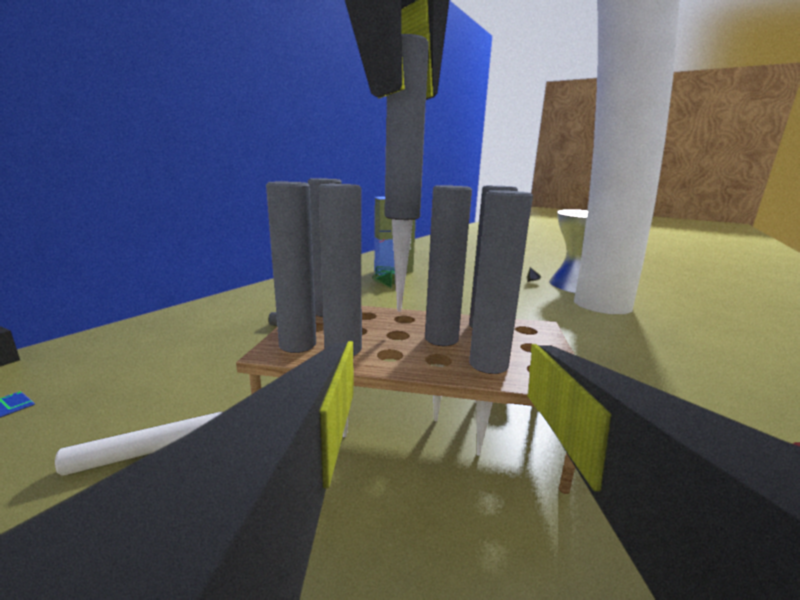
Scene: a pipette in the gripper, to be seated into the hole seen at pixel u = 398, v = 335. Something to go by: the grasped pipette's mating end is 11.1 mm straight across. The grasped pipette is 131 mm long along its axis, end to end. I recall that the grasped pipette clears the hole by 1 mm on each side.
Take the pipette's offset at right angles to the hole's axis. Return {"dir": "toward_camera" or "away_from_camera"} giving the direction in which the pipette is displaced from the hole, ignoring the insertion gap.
{"dir": "away_from_camera"}

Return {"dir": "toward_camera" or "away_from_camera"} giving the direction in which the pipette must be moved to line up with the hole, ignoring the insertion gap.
{"dir": "toward_camera"}

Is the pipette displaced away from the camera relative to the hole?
Yes
